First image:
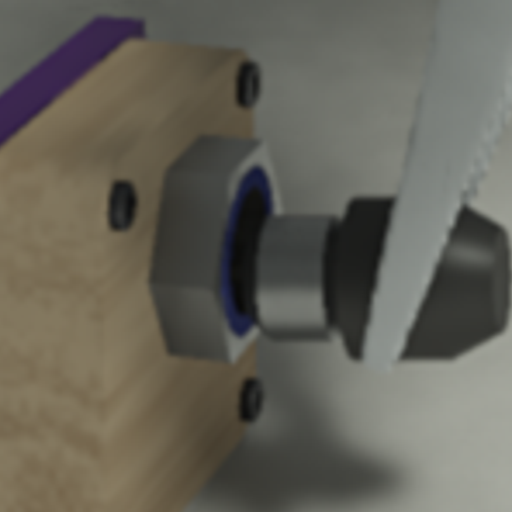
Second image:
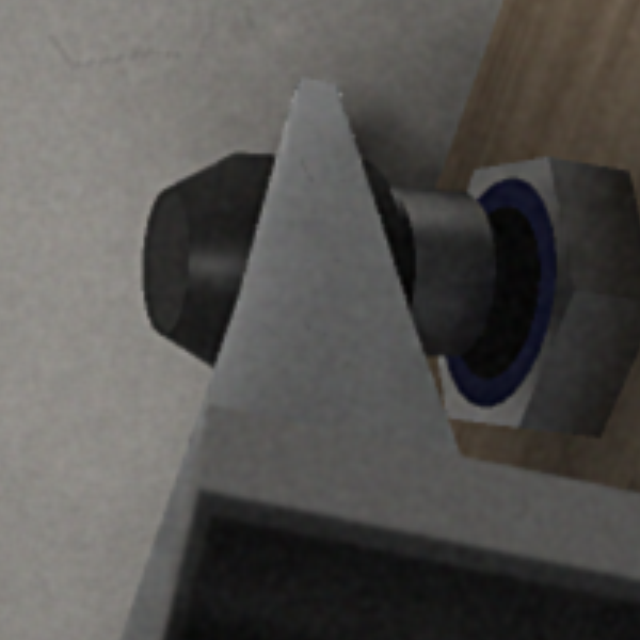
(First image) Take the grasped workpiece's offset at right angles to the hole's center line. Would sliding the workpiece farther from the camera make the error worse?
Yes
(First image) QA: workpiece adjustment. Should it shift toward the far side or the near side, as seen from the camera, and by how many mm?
Near side, 2 mm
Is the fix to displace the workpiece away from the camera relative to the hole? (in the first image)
No
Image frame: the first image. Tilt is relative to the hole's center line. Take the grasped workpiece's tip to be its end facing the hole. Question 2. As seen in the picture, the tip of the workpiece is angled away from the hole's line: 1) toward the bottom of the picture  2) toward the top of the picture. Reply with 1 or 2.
1
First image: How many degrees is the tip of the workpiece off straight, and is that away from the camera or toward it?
2°, toward the camera
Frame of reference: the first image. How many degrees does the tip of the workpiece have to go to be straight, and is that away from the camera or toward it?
2°, away from the camera
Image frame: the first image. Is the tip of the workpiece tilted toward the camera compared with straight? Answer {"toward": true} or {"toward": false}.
{"toward": true}
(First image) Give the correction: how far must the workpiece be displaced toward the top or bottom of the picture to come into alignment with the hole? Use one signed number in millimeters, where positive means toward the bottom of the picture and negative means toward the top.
-4 mm
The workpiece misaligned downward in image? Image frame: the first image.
Yes
